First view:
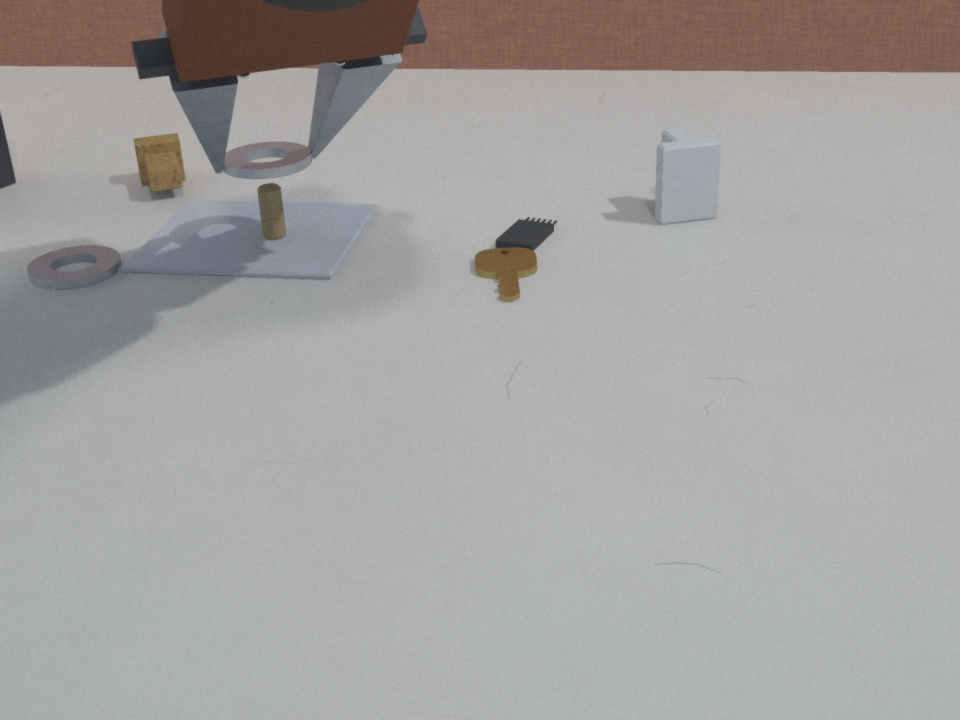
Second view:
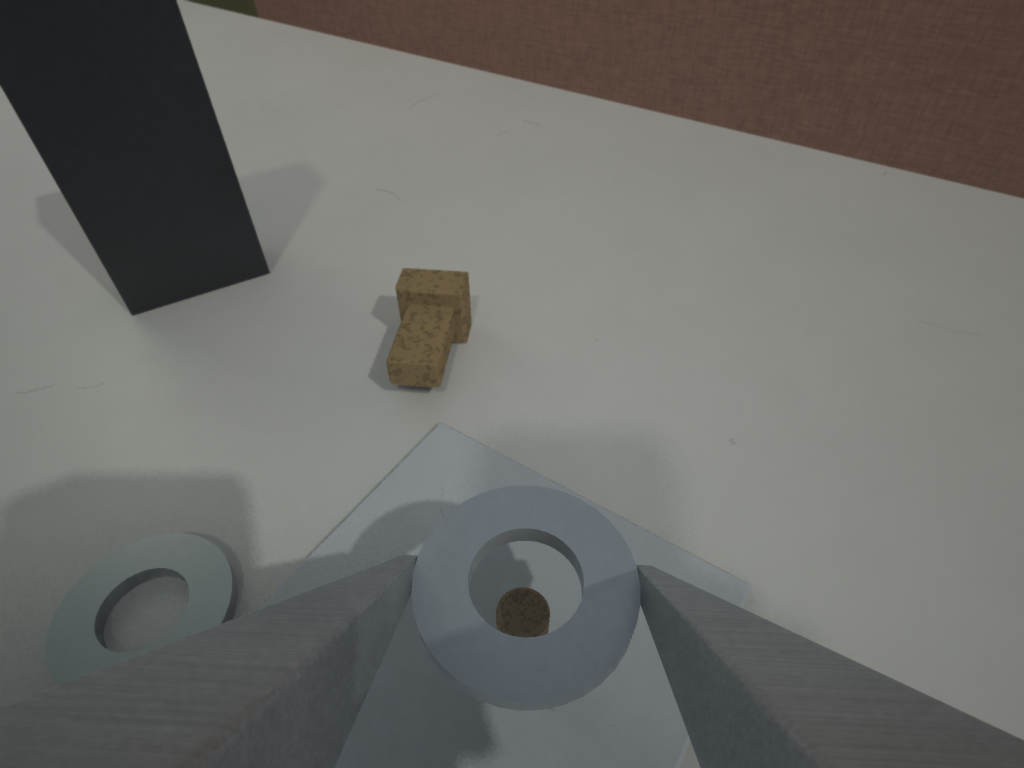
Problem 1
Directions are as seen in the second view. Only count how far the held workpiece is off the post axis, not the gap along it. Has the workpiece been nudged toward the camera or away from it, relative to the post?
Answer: Toward it
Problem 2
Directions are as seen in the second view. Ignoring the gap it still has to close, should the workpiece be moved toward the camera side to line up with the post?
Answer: No
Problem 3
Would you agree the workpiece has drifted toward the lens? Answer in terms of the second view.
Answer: Yes
